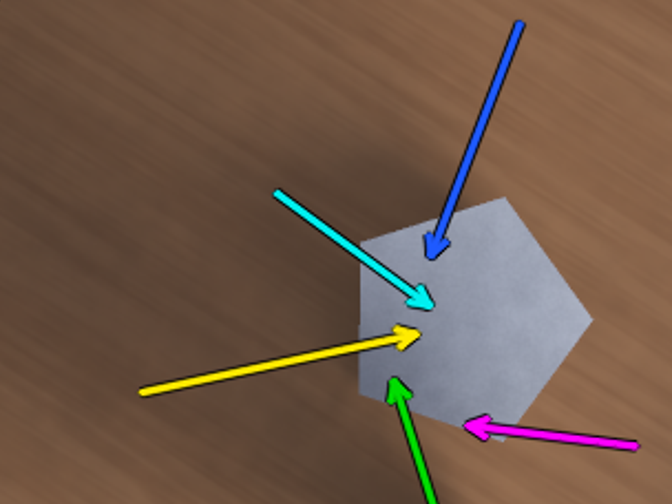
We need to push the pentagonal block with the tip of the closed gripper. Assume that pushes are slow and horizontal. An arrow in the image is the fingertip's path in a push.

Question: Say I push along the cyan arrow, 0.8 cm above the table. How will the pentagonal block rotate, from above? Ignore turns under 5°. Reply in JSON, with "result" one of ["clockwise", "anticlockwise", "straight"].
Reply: {"result": "straight"}
